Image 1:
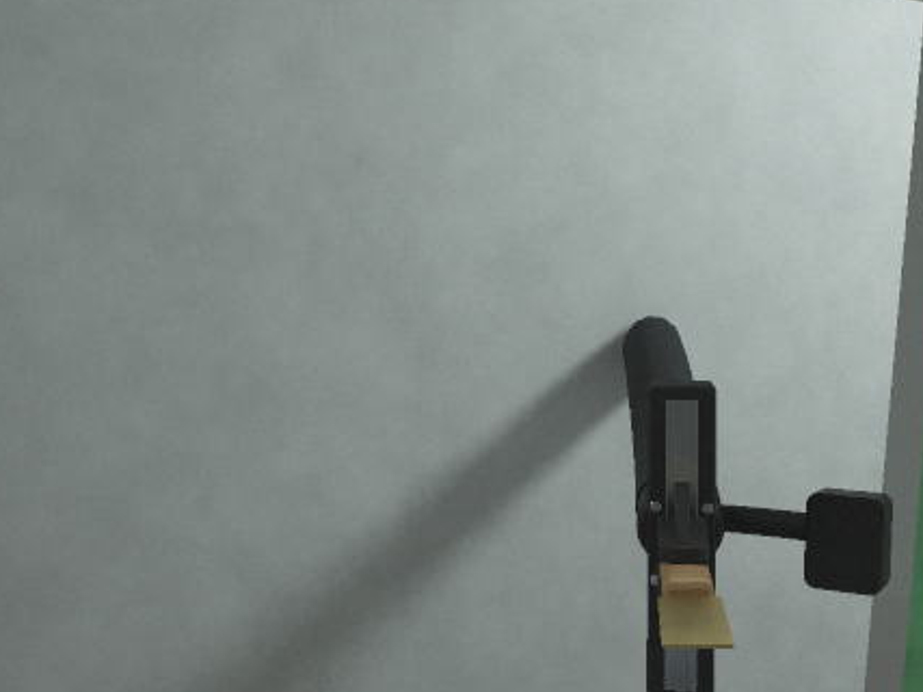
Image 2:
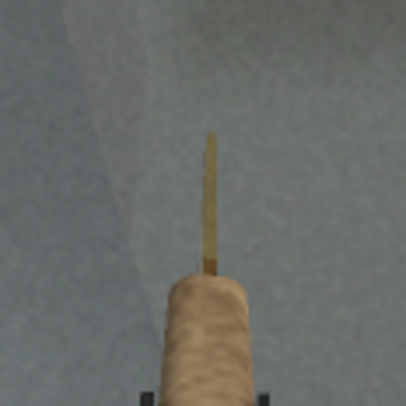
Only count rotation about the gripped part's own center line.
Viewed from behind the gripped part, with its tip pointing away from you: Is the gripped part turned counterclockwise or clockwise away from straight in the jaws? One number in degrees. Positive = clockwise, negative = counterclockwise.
3

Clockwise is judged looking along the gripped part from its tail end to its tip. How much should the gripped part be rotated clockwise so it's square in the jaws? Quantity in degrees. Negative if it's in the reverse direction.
-3

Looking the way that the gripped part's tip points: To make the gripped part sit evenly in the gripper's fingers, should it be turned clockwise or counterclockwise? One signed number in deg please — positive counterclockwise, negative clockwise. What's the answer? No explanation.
3
